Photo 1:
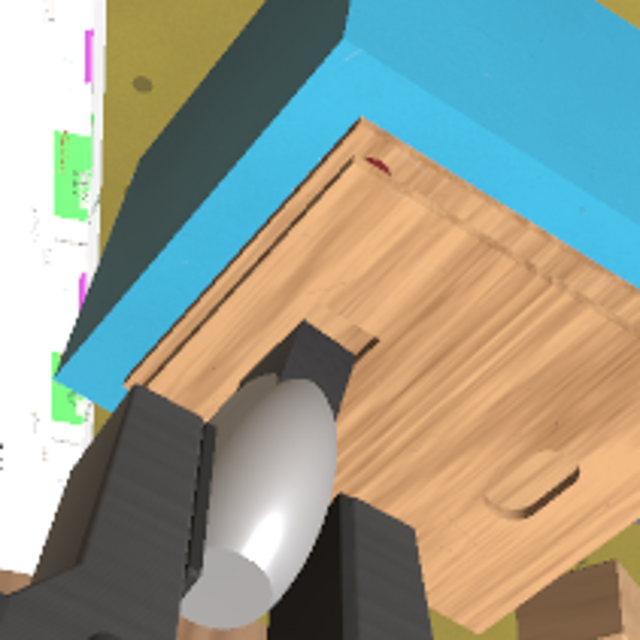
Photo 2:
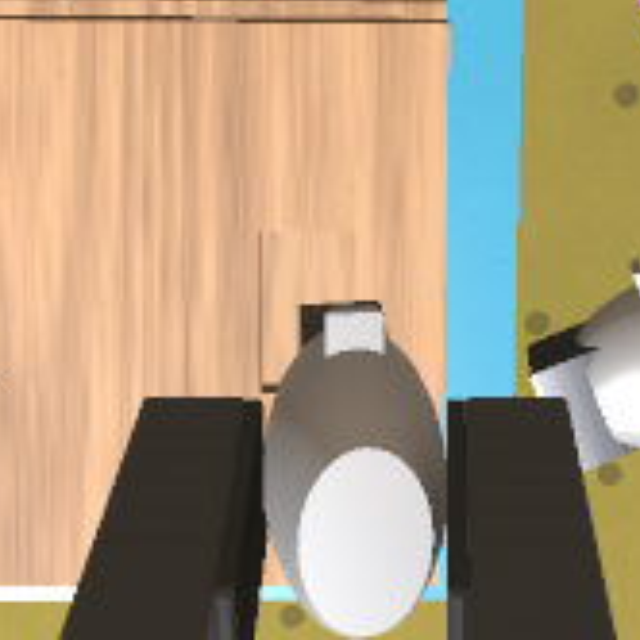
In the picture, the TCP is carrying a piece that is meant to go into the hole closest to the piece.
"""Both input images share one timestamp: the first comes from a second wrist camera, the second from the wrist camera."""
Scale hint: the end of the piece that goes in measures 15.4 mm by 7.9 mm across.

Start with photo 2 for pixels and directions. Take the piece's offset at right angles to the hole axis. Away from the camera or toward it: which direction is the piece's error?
Away from the camera.
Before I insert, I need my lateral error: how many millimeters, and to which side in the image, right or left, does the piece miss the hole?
3.7 mm, right
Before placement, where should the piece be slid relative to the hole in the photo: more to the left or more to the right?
It should be slid more to the left.
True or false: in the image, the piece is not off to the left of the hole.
True
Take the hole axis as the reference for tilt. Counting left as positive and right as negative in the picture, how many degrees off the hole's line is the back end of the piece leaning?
-6°
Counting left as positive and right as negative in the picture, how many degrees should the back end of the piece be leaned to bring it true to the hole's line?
6°
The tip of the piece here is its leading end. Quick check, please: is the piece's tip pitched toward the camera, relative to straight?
No
